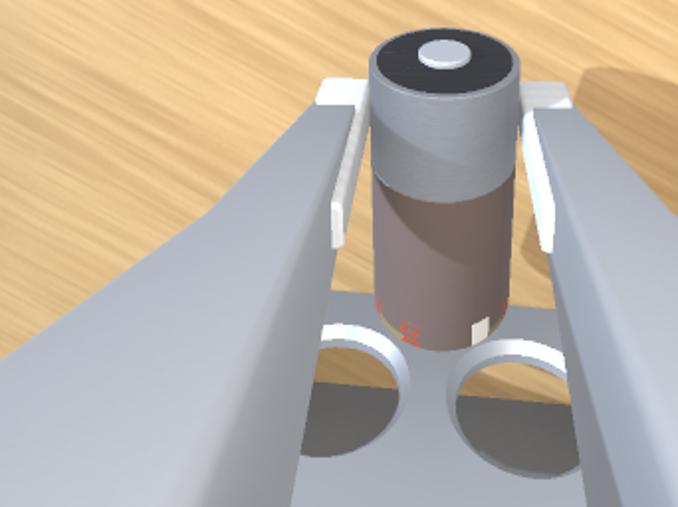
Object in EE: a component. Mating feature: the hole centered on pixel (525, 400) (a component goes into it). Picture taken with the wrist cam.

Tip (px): [441, 291]
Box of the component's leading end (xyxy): [374, 241, 508, 352]
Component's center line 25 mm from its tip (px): [443, 181]
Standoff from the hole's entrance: 0.0211 m
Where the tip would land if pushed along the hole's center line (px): [435, 390]
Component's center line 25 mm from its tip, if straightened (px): [449, 168]
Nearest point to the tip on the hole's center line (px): [533, 300]
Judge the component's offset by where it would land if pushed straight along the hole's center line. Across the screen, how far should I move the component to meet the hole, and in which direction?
17.7 mm to the right
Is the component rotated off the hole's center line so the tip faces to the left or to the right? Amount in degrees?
1 degree right
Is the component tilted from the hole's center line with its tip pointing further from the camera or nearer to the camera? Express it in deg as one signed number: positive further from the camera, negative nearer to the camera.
+10
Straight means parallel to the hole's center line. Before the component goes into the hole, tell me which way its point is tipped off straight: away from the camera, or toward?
Away
